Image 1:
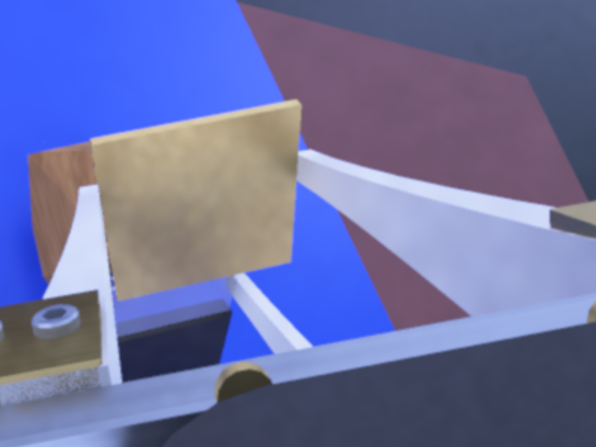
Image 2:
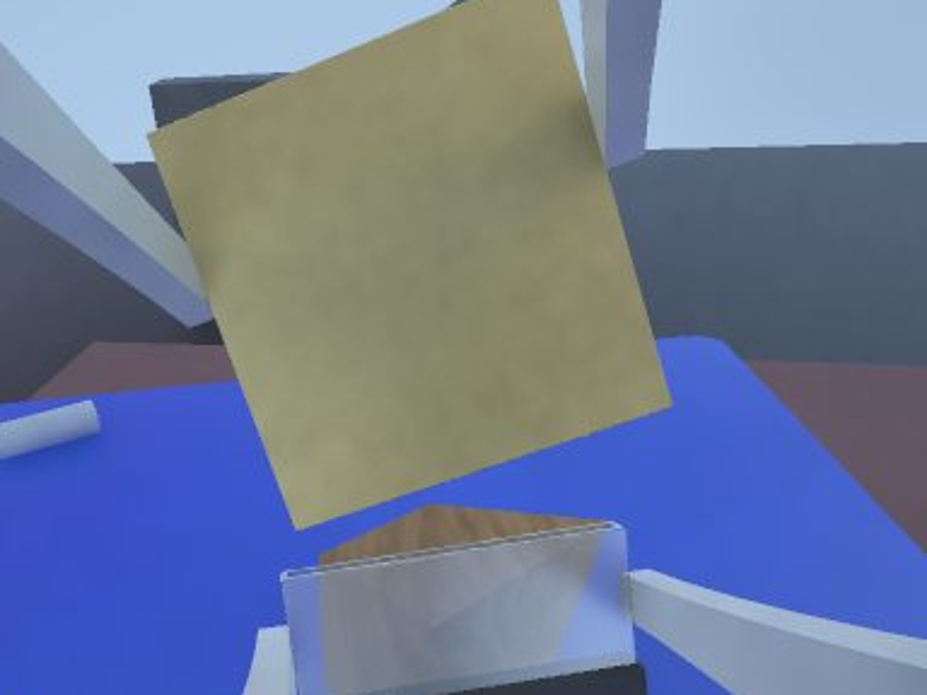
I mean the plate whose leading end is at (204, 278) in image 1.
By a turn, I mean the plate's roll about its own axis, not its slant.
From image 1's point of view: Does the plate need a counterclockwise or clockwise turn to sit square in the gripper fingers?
clockwise
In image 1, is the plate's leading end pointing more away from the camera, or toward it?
away
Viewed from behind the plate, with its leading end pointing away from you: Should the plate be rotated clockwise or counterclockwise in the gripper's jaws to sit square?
clockwise
